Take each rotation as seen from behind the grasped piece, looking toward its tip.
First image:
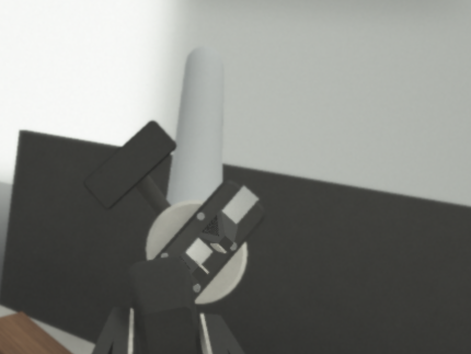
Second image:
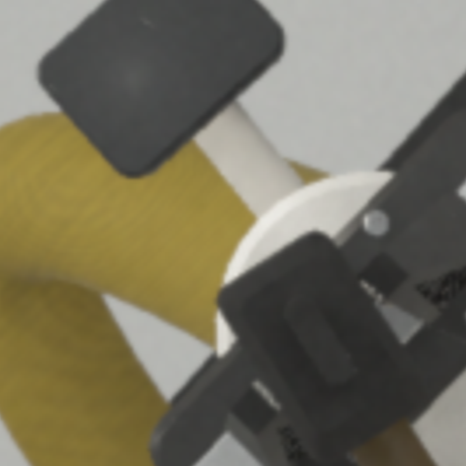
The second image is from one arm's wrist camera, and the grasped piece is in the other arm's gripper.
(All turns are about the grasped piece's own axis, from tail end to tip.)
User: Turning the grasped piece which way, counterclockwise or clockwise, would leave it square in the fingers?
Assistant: Clockwise
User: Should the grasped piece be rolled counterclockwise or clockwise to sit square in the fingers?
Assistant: Clockwise
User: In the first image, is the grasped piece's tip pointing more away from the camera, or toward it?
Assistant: Away
